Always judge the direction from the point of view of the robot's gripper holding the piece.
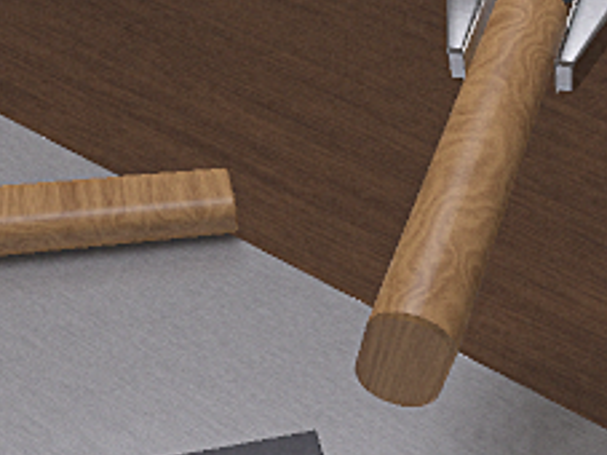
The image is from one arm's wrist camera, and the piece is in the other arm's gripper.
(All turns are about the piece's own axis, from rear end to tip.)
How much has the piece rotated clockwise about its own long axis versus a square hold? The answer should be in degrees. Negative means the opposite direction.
-20.0
